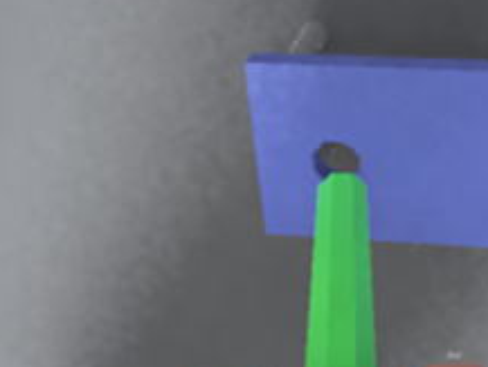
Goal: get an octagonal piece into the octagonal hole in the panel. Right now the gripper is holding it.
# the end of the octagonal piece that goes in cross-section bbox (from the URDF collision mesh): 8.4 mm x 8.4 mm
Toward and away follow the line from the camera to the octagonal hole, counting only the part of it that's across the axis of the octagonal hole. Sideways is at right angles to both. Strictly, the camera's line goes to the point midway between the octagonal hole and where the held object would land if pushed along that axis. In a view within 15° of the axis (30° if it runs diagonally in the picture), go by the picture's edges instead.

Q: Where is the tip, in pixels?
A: [342, 193]
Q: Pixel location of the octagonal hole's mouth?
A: [336, 164]
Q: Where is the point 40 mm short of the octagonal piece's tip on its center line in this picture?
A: [341, 336]
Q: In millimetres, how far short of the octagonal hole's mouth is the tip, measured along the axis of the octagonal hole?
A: 6.7 mm
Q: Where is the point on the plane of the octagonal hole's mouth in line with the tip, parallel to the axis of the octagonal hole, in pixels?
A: [350, 172]
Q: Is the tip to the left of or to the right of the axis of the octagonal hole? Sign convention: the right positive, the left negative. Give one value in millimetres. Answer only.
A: +3.0
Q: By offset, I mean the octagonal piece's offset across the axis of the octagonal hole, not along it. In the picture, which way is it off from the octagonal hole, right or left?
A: right
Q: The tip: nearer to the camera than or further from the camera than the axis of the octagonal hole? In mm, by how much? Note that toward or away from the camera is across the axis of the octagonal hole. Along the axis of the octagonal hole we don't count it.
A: further, 0.5 mm
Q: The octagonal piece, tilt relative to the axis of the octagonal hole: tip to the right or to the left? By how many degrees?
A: left, 10°
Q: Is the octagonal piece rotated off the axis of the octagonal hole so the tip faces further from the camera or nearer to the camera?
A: further
